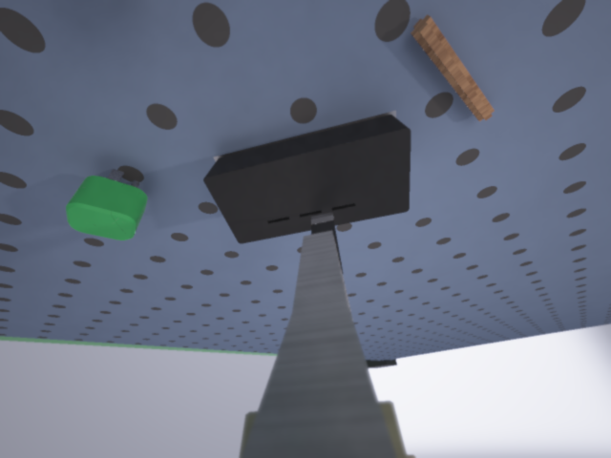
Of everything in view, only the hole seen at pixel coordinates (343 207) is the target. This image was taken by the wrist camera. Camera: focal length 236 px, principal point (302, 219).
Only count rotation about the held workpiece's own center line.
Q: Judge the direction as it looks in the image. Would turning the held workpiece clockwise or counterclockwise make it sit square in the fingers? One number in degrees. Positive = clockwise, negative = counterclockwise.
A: 0

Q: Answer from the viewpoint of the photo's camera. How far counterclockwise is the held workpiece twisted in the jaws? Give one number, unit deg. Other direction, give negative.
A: 0
